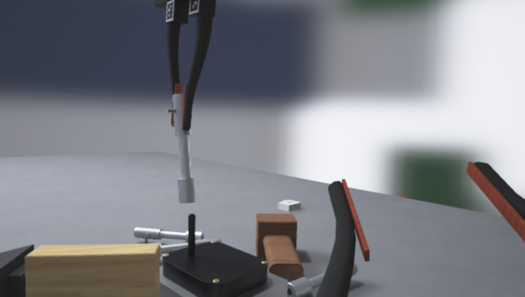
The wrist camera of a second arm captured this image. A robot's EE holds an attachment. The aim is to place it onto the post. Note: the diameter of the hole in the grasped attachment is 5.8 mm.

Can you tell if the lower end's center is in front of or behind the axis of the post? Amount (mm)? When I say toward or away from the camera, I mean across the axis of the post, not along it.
Hard to tell from this view: somewhere between 6.0 mm in front and 7.0 mm behind. I'd look again from closer, or from another side.

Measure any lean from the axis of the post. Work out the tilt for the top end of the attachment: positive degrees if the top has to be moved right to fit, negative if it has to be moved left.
+5°

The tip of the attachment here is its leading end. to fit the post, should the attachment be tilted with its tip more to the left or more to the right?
left

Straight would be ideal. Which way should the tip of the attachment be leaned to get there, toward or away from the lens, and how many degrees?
Away from the lens, 5°

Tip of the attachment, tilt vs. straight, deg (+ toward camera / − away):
5°
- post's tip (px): x=191, y=214
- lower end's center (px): x=188, y=201
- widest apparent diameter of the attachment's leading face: 19 px
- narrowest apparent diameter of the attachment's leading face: 3 px
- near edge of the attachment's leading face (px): x=188, y=203
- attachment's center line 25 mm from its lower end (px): x=186, y=169
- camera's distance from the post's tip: 28.5 cm
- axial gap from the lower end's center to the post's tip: 9.1 mm
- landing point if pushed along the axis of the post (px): x=188, y=213
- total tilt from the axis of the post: 7°
